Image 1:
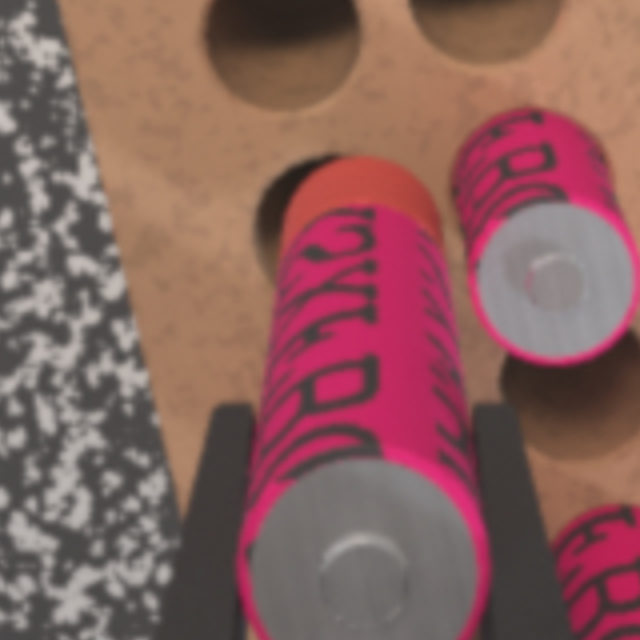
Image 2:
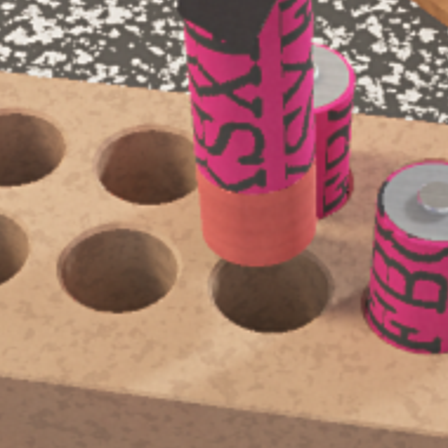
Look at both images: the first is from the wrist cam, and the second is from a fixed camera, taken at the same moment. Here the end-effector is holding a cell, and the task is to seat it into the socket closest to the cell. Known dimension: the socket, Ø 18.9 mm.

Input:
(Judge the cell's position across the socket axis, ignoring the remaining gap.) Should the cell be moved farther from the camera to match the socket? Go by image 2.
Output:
No
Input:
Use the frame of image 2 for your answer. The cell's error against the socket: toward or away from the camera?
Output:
Away
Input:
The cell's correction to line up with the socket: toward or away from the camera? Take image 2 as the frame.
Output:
Toward
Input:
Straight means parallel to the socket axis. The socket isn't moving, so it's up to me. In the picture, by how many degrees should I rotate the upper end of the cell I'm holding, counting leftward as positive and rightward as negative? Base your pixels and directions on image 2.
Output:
-3°
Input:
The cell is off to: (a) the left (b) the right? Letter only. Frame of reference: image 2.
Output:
a
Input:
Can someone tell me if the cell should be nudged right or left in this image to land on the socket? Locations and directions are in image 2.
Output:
It should be nudged right.
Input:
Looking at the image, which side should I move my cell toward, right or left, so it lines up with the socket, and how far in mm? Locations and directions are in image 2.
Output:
Right, 2.0 mm
